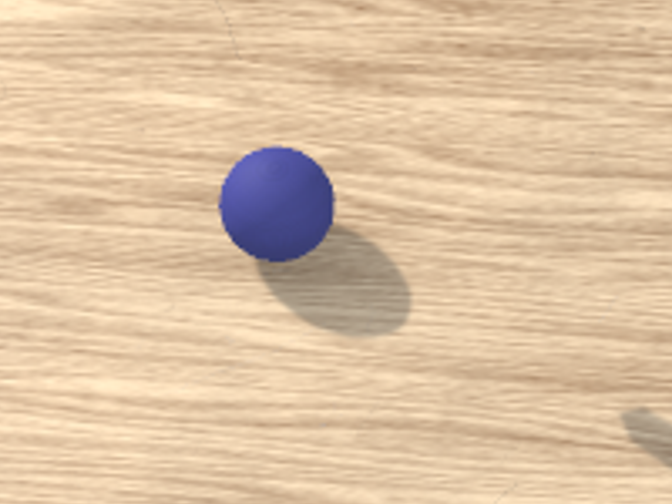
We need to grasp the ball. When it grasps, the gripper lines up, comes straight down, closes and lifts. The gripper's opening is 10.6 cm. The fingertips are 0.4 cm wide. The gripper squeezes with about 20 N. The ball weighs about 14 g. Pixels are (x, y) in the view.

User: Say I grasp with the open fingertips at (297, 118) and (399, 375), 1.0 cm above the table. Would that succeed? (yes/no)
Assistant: no
